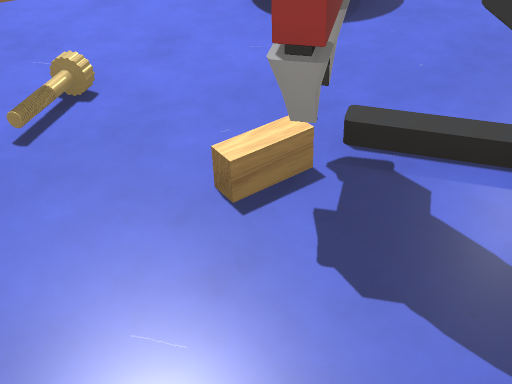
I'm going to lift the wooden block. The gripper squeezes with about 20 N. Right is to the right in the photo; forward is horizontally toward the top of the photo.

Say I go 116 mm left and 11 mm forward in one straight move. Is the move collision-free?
Yes
